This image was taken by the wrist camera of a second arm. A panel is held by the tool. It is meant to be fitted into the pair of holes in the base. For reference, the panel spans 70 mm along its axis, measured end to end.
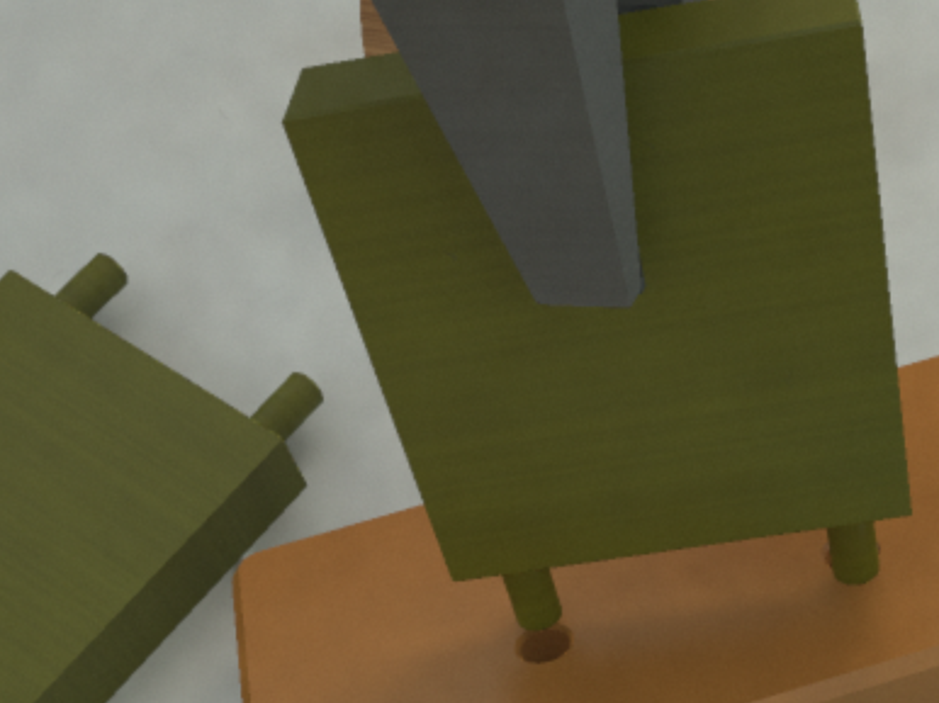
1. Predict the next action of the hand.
Turn the panel 14° counterclockwise, as seen from its back end. Then guide it straight in.
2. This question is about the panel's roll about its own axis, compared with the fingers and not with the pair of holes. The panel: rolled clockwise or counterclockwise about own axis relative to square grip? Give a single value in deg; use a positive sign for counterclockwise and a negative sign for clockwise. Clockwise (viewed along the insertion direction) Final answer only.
18
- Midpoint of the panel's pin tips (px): (697, 596)
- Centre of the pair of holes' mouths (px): (698, 596)
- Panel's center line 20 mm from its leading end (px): (668, 467)
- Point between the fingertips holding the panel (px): (624, 247)
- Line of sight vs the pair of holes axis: 52°
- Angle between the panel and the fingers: 2°
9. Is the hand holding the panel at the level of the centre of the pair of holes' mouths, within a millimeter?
Yes
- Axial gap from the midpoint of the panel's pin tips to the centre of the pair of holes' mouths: 0.2 mm
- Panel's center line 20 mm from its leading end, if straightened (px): (668, 467)
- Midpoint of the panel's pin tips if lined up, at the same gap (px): (698, 595)
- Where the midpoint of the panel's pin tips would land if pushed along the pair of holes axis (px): (698, 597)
